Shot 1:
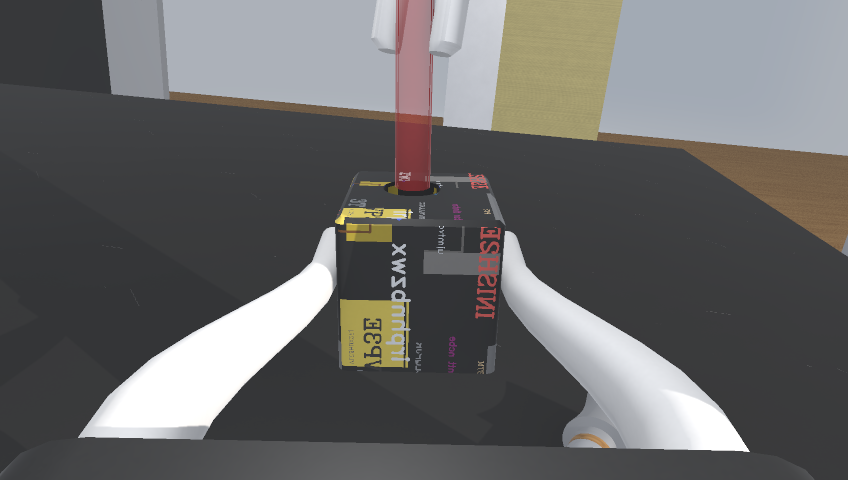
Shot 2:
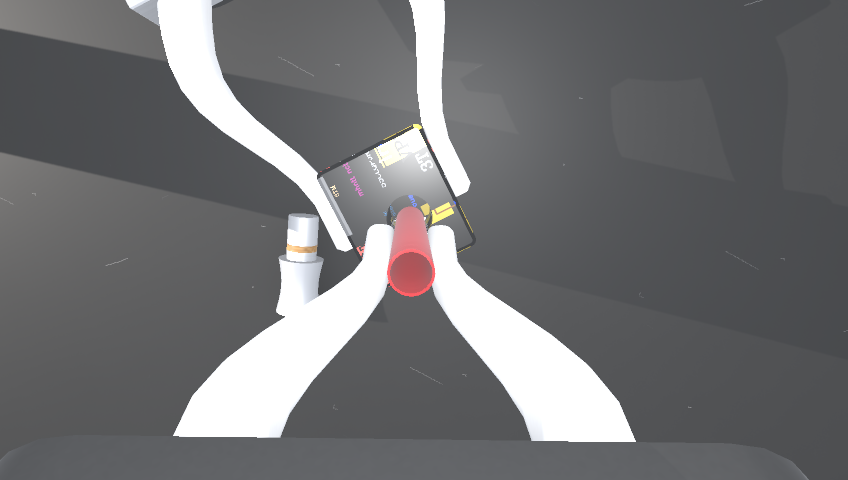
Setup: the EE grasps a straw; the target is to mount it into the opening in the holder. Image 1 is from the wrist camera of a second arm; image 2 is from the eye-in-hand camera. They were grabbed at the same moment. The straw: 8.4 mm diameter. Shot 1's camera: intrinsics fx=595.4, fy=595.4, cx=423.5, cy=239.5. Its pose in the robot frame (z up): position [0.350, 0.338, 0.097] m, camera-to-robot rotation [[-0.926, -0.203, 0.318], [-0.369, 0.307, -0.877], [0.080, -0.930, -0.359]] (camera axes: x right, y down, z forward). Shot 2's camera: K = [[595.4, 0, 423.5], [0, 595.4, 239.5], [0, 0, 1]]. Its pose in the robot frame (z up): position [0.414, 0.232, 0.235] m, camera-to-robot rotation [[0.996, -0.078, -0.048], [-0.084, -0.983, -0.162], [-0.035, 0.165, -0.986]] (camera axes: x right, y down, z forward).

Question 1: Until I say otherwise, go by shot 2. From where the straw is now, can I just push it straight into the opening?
Yes. It's lined up and straight, so push it straight in.

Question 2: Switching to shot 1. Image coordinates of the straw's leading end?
[412, 186]

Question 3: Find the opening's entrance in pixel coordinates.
[411, 187]

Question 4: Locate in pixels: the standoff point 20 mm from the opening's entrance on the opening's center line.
[413, 103]

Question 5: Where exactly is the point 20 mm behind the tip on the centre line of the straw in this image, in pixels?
[413, 102]

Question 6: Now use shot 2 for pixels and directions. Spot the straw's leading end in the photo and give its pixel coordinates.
[410, 220]

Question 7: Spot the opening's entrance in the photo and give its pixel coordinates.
[409, 217]

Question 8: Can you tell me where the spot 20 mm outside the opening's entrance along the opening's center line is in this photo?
[409, 226]

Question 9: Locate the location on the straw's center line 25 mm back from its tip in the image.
[410, 231]

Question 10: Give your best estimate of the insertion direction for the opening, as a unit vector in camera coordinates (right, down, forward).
[-0.02, -0.15, 0.99]

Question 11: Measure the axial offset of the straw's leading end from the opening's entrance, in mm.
0.2

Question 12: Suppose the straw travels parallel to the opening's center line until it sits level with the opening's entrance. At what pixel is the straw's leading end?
[410, 220]

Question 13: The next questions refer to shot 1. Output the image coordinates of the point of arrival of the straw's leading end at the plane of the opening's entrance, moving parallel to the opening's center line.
[412, 187]

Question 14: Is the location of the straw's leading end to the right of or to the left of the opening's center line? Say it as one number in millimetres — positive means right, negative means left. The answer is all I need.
0.1

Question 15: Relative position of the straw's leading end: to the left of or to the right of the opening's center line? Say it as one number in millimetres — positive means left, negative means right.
-0.1
